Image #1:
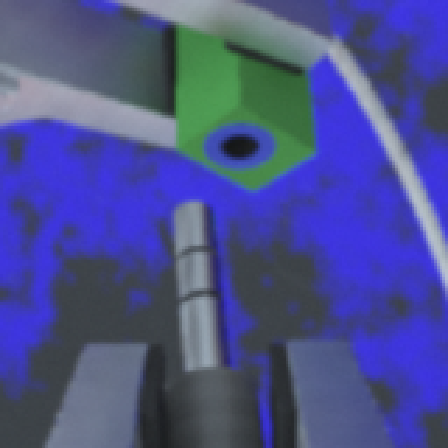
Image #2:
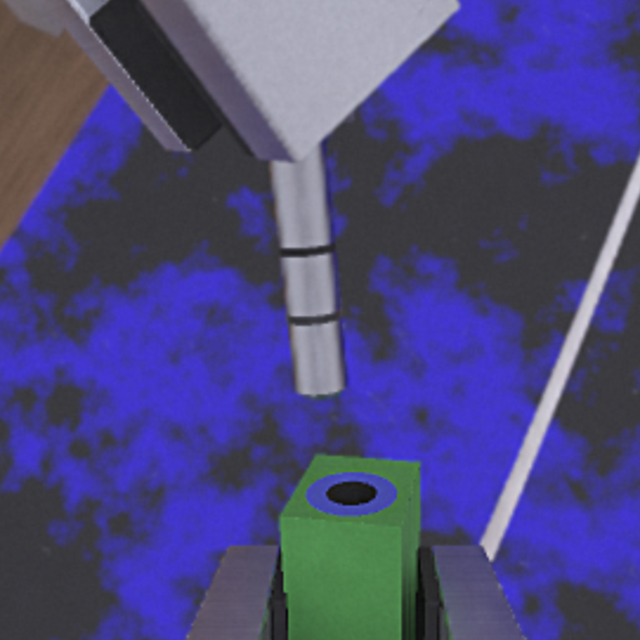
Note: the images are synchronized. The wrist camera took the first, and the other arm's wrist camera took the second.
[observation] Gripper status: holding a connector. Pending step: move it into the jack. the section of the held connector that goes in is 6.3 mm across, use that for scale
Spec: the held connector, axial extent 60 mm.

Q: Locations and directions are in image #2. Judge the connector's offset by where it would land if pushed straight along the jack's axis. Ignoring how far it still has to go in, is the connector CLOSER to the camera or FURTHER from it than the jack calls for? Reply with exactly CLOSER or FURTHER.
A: CLOSER
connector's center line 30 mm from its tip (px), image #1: (210, 389)
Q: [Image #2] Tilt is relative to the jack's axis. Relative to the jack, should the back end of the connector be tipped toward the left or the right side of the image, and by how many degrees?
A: Toward the right side, 4 degrees
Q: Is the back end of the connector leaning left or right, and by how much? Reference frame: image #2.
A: Left, 4°
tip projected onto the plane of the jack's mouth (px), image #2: (327, 535)
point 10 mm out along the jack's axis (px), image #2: (350, 426)
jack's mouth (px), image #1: (239, 147)
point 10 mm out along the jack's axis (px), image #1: (241, 193)
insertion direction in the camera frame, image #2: [0.02, 0.94, 0.34]
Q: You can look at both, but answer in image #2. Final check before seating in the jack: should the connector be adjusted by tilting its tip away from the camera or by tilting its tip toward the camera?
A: It should be adjusted by tilting its tip 3° away from the camera.
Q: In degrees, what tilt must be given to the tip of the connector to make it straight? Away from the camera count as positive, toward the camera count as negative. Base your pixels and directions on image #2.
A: +3°
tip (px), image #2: (322, 394)
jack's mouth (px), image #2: (351, 493)
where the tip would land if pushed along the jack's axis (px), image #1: (194, 116)
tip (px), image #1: (193, 209)
